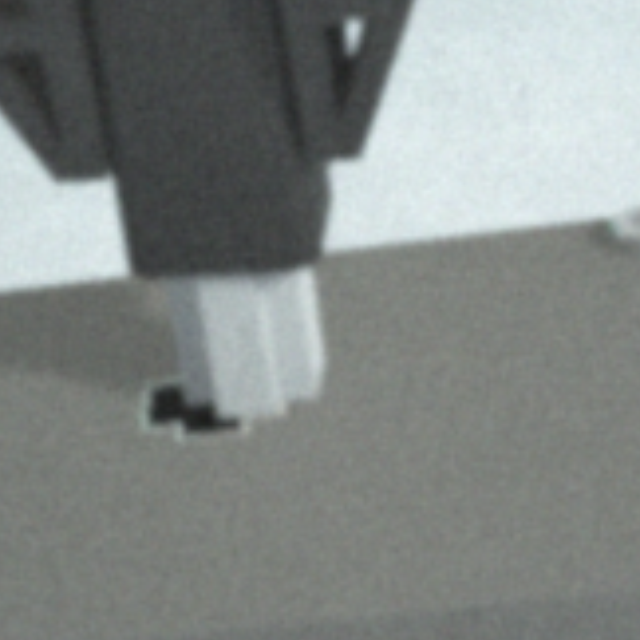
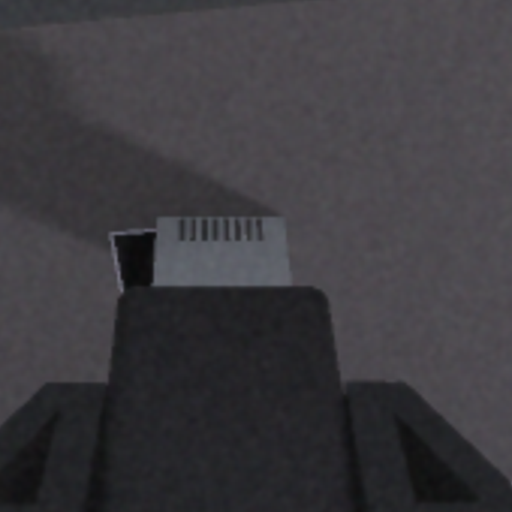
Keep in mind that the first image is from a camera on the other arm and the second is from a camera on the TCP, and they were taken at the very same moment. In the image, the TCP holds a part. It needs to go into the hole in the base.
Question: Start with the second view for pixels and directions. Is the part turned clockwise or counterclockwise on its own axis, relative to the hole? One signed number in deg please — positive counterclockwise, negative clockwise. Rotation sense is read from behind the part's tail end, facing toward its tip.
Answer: -6
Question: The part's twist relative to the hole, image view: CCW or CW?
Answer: CW
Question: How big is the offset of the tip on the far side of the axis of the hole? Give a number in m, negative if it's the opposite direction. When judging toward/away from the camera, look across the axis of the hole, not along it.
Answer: -0.0020
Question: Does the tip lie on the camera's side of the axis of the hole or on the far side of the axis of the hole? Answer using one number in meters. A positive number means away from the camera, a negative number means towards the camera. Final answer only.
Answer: -0.0020
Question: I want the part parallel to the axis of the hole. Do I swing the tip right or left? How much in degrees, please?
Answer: right, 1°
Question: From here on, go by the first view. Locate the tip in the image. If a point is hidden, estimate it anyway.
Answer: (256, 383)
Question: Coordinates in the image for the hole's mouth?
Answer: (213, 399)
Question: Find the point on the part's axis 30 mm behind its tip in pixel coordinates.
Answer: (208, 82)
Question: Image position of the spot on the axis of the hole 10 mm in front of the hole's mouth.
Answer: (196, 302)
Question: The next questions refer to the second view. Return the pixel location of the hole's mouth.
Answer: (181, 260)
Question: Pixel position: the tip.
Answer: (220, 245)
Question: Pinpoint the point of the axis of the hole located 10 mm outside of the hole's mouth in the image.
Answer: (178, 327)
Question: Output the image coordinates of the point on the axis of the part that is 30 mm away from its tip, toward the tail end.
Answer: (225, 491)
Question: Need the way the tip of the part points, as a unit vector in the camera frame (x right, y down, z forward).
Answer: [-0.02, -0.52, 0.86]
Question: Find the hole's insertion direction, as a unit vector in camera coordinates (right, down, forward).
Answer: [0.00, -0.51, 0.86]
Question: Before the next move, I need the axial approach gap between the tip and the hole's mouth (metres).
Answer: 0.0002 m
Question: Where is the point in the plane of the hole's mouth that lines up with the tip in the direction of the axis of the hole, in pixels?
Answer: (220, 243)
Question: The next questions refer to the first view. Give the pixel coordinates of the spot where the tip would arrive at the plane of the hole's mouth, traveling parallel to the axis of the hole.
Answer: (256, 385)
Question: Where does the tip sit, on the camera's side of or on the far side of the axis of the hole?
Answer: far side
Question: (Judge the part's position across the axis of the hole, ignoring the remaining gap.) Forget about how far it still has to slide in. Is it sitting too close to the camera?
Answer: No
